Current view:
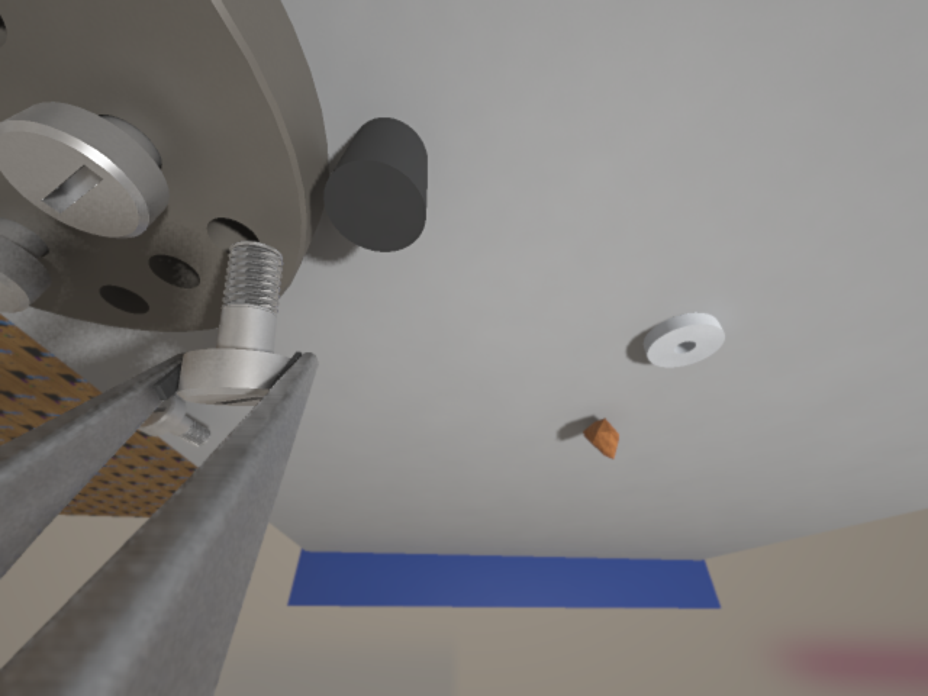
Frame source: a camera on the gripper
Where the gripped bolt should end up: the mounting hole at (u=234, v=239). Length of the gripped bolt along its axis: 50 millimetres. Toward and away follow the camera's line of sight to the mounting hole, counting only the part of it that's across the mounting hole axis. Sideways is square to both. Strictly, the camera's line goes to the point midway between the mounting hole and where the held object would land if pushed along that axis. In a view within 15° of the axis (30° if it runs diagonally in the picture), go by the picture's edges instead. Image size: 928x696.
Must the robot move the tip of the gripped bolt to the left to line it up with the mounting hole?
Yes

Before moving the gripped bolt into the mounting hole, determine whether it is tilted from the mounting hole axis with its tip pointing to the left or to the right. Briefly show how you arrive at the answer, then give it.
Tip at (257, 252)
50 mm back along its center line: (240, 400)
If it were straight, that would be at (187, 376)
The difference has a component of 63.0 px to the right
At about 4.16 px/mm, that's 63.0 / 4.16 = 15.1 mm
Its rear end leans asin(15.1 / 50) = 18° that way, so its tip points to the left
So: Left

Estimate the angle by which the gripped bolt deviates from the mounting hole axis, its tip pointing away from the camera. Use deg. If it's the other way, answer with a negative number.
-15

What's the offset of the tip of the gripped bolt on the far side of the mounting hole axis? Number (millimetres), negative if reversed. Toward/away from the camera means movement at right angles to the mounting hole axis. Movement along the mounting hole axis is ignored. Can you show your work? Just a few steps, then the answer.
Tip at (257, 252), mounting hole at (234, 239)
Gap along the axis ≈ 9.3 mm
Pushed straight in, it lands at (266, 236)
Its miss has a component of 18.6 px nearer to the camera
Scale that way ≈ 1.99 px/mm
Offset = 18.6 / 1.99 = 9.3 mm
So: -9.3

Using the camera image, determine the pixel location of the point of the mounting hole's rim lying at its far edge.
(226, 252)

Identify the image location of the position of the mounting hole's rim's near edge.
(242, 224)

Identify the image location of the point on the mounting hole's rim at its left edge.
(207, 224)

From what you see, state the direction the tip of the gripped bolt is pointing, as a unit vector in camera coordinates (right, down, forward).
[-0.04, -0.97, 0.26]
